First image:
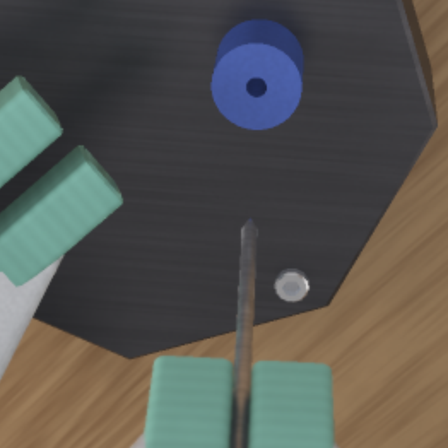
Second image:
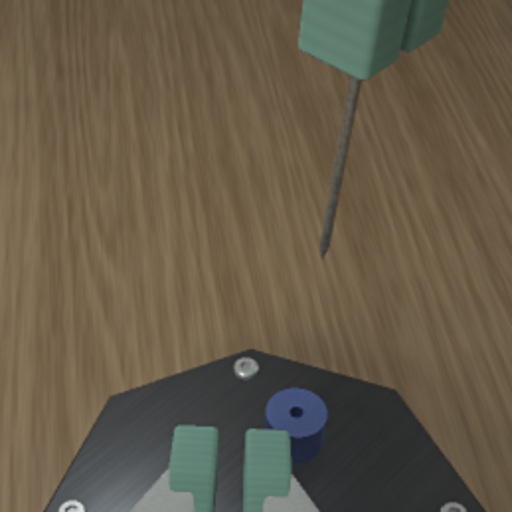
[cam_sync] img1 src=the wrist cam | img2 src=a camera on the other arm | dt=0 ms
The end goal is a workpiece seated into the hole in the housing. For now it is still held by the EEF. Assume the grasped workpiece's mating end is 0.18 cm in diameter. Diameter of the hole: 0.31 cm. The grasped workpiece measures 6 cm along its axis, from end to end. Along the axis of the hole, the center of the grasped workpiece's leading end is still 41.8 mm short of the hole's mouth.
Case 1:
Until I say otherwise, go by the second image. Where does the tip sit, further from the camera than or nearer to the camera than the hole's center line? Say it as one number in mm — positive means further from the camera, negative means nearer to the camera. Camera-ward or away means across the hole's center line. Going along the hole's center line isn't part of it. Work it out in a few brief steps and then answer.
The second image: tip at x=322, y=258, hole at x=296, y=412
The first image: tip at x=250, y=219, hole at x=256, y=87
Let g be the gap along the axis, d the offset away from the second image's camera, and s the offset to the right in the second image
s ≈ 0.8 mm
In the second image it looks 26.8 mm out along the axis: 0.62 g + 0.79 d = 26.8
In the first image it looks 15.8 mm out along the axis: 0.38 g - 0.57 d + 0.73 s = 15.8
Solving: g = 41.8 mm, d = 1.1 mm
Final answer: 1.1
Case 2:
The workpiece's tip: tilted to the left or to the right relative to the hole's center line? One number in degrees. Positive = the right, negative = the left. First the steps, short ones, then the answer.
Tip at x=322, y=258
20 mm back along its center line: x=341, y=155
If it were straight, that would be at x=336, y=156
The difference has a component of 4.5 px to the right
At about 6.58 px/mm, that's 4.5 / 6.58 = 0.7 mm
Its back end leans asin(0.7 / 20) = 2° that way, so its tip points to the left
Final answer: -2
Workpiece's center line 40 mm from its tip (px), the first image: x=240, y=409
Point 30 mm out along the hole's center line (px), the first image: x=243, y=176
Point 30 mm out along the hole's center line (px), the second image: x=310, y=312
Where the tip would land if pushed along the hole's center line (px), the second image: x=300, y=408
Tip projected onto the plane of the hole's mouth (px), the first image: x=266, y=87
